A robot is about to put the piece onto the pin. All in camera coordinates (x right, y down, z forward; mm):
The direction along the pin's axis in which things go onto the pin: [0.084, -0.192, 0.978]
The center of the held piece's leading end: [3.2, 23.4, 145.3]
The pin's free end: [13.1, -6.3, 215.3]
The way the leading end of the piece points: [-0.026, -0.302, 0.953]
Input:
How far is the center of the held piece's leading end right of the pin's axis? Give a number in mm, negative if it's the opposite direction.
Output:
-3.6

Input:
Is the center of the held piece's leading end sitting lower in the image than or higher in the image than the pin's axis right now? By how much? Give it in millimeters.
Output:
Lower, 15.6 mm

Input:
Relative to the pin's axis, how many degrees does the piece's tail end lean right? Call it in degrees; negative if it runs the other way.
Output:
6.2

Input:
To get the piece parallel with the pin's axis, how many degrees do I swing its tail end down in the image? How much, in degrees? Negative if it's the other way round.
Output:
-6.5
